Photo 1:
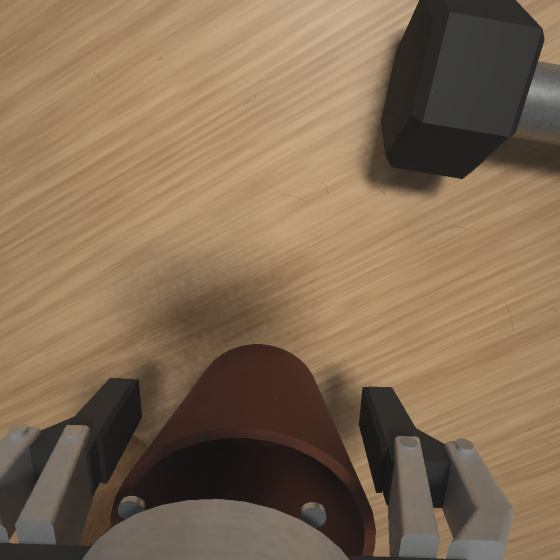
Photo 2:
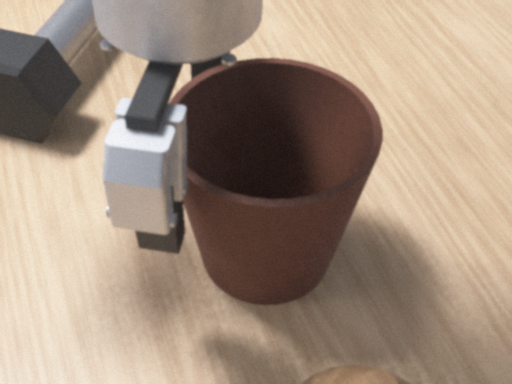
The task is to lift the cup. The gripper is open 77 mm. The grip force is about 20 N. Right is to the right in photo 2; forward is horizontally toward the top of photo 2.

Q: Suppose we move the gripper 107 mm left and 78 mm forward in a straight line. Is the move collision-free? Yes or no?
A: Yes
